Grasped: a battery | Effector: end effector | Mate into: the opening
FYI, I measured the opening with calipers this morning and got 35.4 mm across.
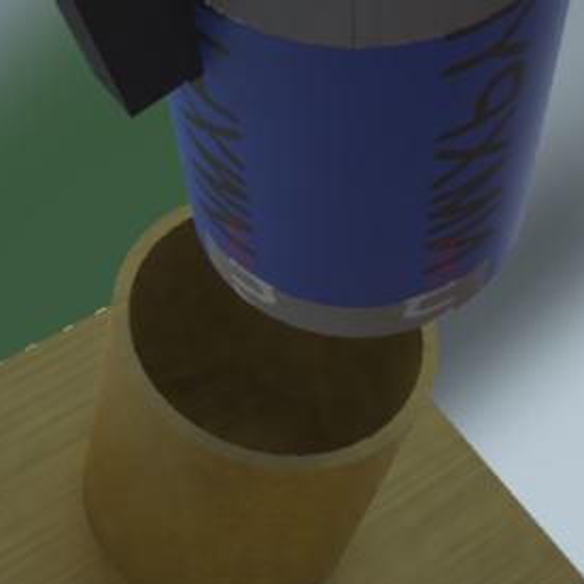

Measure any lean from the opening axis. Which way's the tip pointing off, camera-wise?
Away from the camera.
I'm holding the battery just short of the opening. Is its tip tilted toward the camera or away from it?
Away from the camera.
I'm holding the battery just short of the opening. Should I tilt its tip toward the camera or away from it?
Toward the camera.
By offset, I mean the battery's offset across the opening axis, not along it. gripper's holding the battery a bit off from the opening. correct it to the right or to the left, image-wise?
to the left
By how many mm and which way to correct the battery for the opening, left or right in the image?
3.0 mm left
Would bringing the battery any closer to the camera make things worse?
Yes
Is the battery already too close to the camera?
Yes
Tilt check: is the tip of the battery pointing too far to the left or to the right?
right
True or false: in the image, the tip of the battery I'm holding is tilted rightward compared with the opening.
True
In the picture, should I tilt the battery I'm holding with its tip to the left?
Yes
